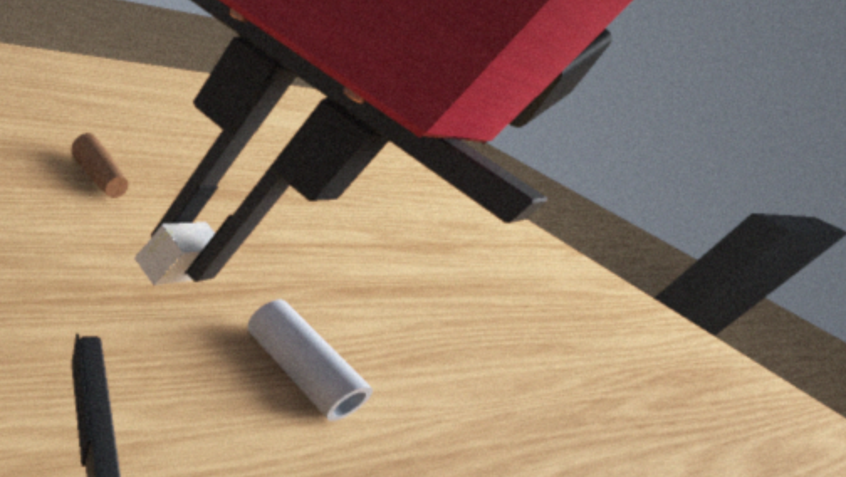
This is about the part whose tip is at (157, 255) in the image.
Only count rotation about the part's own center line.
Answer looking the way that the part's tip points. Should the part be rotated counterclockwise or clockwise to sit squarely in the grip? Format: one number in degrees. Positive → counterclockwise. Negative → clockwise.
-6
